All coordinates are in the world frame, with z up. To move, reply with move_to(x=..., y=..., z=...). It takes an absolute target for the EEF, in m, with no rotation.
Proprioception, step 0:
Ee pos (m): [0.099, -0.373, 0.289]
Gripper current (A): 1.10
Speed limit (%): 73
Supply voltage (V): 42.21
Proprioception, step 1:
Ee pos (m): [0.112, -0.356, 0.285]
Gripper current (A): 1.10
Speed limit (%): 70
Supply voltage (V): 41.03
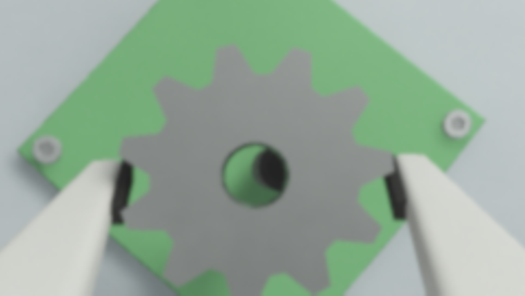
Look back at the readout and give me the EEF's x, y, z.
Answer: [0.112, -0.356, 0.285]

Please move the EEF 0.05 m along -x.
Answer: move_to(x=0.062, y=-0.356, z=0.285)

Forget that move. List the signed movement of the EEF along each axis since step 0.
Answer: [0.013, 0.017, -0.004]
